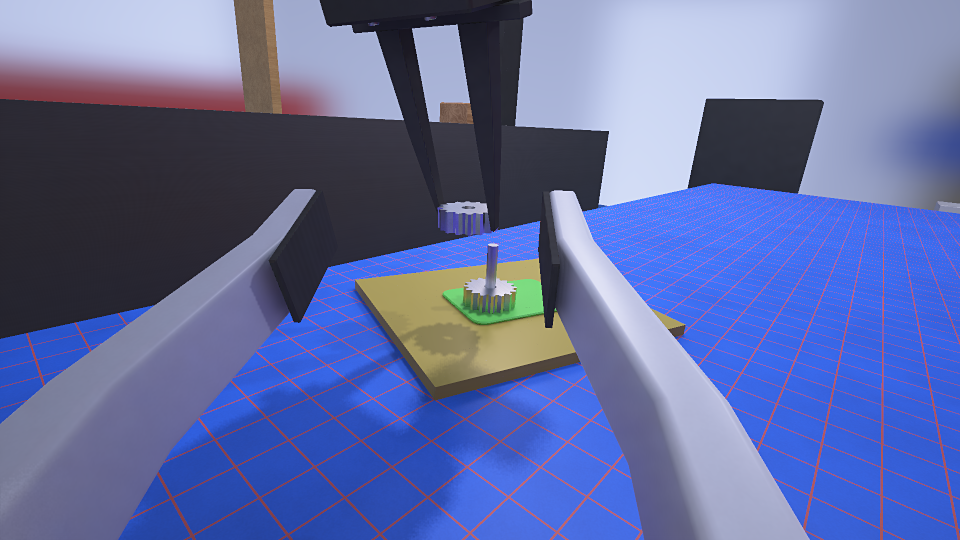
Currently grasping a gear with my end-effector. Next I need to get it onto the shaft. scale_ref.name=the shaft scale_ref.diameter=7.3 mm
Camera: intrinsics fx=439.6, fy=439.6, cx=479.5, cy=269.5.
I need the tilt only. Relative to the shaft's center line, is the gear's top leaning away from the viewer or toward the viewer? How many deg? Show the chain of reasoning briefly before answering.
If it were straight, the gear would be seen about 77° from end-on
It's seen about 75° from end-on
Its top leans 77 - 75 = 2° toward the viewer, so its bottom points away from the viewer
Answer: toward, 2°
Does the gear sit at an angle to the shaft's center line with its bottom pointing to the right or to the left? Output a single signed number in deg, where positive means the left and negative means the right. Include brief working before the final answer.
Bottom at (468, 227)
10 mm back along its center line: (468, 211)
If it were straight, that would be at (468, 211)
The difference has a component of 0.5 px to the left
At about 1.66 px/mm, that's 0.5 / 1.66 = 0.3 mm
Its top leans asin(0.3 / 10) = 2° that way, so its bottom points to the right
Answer: -2
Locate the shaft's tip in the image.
(493, 244)
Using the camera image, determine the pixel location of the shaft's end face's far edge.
(493, 243)
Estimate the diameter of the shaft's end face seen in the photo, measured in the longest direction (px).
11 px
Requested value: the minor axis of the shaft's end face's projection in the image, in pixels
3 px
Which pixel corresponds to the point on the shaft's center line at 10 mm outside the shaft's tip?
(494, 230)
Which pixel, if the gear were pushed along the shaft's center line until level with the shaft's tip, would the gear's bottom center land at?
(466, 252)
